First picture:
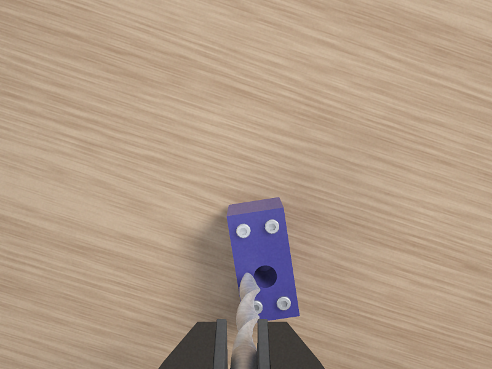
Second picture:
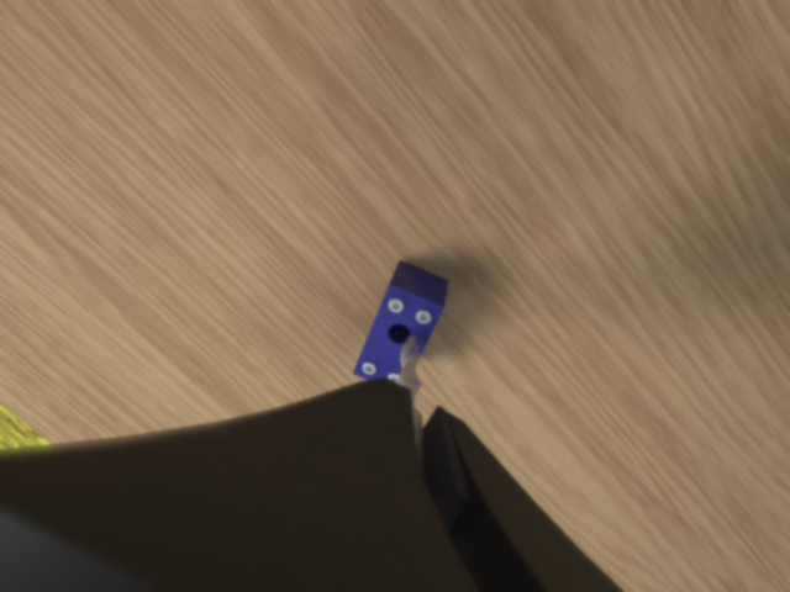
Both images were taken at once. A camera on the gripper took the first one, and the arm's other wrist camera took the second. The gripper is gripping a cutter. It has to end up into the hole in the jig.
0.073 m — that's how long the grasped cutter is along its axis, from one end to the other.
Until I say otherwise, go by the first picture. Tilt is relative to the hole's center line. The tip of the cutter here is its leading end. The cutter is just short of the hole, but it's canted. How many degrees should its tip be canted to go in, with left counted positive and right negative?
+3°
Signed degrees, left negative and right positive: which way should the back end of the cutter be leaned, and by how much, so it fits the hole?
+3°
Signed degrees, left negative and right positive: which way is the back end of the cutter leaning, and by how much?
-3°
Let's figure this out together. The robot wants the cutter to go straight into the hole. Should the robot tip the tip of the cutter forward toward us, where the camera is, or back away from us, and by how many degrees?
Back away from us, 8 degrees.
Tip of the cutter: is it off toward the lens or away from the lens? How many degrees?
Toward the lens, 8°
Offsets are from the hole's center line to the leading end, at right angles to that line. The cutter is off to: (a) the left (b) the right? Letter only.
a
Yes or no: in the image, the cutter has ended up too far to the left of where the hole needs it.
Yes
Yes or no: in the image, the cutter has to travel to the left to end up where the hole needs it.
No
